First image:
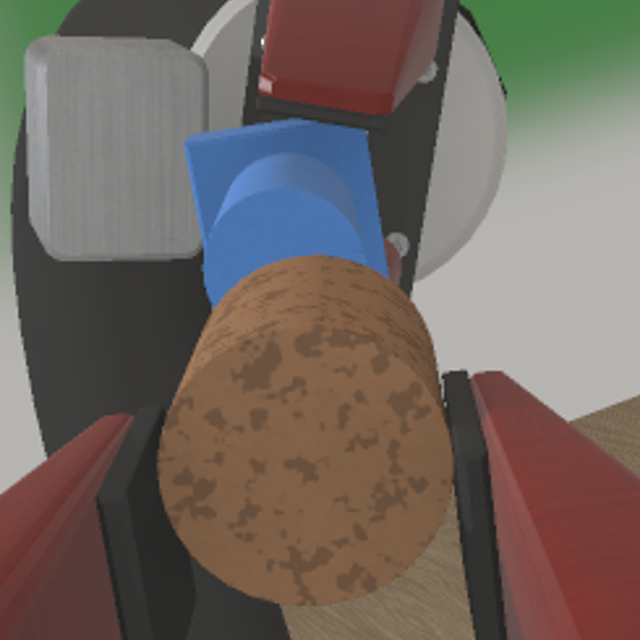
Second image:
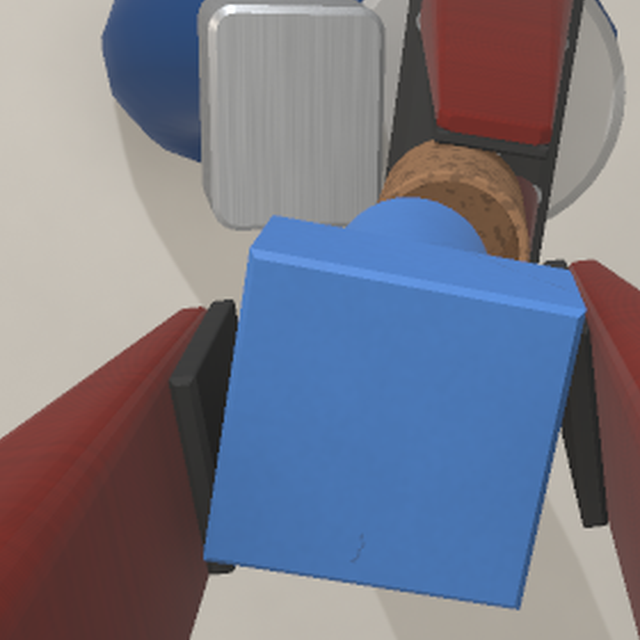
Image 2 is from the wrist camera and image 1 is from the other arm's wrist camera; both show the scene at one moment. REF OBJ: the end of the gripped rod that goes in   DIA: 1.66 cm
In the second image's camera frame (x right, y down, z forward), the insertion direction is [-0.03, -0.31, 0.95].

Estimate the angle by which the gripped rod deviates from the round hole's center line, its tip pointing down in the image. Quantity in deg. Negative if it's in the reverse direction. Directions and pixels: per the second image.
2
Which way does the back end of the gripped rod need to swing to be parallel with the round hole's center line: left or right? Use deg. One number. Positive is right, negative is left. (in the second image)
-1
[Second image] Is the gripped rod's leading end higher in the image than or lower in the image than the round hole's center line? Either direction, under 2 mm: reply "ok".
higher
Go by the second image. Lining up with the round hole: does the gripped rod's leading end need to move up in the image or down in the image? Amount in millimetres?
down, 4 mm
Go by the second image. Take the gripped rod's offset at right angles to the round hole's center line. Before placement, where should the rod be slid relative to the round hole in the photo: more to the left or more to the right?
It should be slid more to the right.
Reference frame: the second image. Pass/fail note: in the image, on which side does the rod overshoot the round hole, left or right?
Left
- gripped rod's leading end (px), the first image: x=284, y=269
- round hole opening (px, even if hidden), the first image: x=317, y=371
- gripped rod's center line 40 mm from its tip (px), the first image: x=289, y=214
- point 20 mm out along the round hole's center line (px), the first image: x=323, y=318
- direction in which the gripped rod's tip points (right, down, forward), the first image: [0.09, 0.27, -0.96]
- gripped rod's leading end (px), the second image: x=410, y=277
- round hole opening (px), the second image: x=447, y=252
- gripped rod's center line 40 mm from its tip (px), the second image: x=395, y=399
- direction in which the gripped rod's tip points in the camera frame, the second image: [-0.06, -0.27, 0.96]
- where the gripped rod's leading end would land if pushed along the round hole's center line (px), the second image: x=421, y=219
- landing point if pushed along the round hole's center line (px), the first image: x=268, y=334
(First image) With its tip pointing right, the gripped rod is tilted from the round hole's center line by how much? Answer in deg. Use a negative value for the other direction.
2
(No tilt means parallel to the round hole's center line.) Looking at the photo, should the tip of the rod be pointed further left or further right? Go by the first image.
It should be pointed further left.
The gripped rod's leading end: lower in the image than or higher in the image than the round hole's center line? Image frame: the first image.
higher
